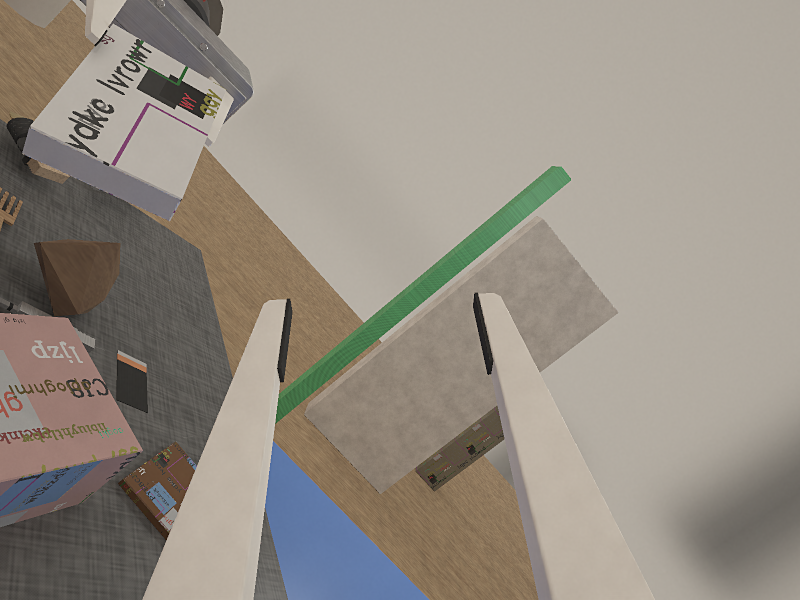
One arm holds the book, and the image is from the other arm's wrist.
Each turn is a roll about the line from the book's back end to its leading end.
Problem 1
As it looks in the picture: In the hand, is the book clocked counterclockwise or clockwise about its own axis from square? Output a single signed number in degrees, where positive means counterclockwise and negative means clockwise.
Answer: +18.3

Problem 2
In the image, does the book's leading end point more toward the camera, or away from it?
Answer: toward
